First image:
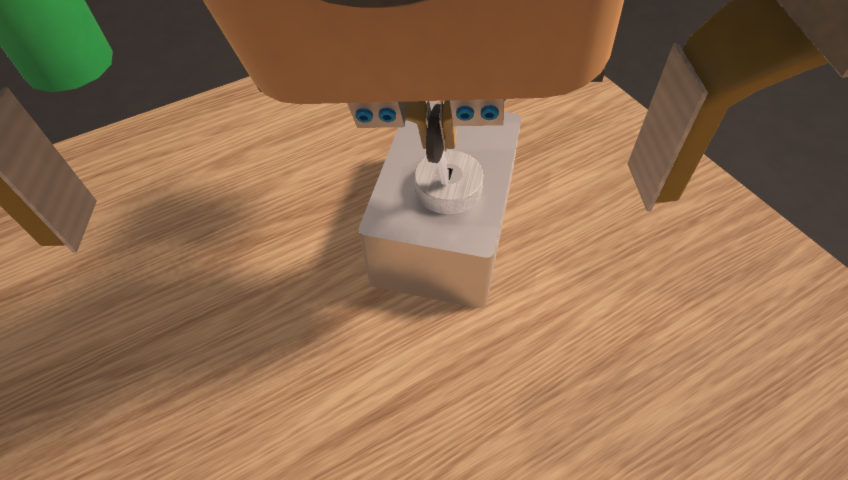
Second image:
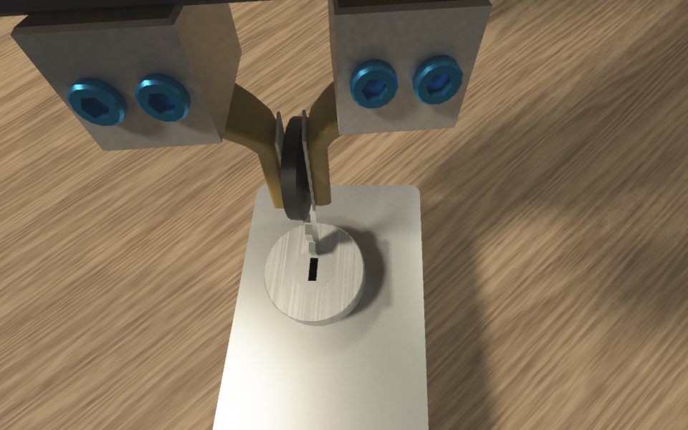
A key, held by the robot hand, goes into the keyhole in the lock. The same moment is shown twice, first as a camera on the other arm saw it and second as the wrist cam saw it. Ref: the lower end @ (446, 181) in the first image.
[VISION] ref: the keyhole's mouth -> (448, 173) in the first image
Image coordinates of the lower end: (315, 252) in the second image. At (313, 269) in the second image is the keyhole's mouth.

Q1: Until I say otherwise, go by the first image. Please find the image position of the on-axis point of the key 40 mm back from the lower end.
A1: (436, 128)
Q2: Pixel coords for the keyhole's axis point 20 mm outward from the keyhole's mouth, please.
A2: (449, 141)
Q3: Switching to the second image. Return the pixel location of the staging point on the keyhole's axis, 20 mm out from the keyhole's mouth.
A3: (299, 248)
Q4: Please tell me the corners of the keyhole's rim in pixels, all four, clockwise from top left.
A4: (310, 257), (318, 257), (316, 281), (307, 280)
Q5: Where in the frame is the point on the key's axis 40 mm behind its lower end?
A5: (298, 158)
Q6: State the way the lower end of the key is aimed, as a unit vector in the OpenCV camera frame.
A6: [0.03, 0.60, 0.80]
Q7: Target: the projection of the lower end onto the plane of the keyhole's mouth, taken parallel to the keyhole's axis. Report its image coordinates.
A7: (315, 253)
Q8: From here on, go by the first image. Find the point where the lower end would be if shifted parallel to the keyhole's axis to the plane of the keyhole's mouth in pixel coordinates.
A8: (446, 182)
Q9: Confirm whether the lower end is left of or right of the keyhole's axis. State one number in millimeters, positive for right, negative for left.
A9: -1.2
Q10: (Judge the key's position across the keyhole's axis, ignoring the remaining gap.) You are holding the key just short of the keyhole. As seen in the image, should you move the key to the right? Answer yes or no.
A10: Yes
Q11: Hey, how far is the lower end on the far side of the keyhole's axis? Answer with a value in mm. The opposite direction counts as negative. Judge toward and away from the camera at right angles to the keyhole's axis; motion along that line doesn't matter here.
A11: -5.0
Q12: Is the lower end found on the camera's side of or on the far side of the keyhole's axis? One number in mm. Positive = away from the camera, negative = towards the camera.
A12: -5.0
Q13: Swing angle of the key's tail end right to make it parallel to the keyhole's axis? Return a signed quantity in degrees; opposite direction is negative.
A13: 6
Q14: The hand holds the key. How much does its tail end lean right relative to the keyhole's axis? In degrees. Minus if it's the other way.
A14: -6
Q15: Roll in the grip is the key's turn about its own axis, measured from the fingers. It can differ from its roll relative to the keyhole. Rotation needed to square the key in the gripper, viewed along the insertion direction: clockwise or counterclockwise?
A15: Counterclockwise
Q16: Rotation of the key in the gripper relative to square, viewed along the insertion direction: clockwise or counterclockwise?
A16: Clockwise
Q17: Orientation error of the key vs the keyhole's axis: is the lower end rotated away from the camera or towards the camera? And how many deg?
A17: away, 12°
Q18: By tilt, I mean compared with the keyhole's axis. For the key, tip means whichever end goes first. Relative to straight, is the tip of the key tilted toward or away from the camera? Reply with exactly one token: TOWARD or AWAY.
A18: AWAY
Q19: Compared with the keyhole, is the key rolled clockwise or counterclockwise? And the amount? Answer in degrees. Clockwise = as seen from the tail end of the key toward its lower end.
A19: clockwise, 1°
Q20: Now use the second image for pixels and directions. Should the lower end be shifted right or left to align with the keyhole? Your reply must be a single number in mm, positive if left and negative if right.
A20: 0.5
